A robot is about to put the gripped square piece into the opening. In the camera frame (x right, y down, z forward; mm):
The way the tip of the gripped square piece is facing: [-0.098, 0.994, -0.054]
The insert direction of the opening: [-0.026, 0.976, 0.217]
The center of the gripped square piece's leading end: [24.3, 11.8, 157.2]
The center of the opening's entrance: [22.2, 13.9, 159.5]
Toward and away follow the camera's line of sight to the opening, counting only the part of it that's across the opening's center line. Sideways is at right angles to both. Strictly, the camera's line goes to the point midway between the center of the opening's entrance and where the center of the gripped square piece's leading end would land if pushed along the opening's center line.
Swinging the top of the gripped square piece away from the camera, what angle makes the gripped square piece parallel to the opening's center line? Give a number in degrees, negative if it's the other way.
-16
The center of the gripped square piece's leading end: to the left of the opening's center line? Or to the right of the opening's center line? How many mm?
Right, 2 mm
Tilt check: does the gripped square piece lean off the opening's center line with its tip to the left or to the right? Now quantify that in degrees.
Left, 2 degrees
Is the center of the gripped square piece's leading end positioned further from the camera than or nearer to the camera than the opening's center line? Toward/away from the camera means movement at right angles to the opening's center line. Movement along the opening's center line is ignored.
Nearer
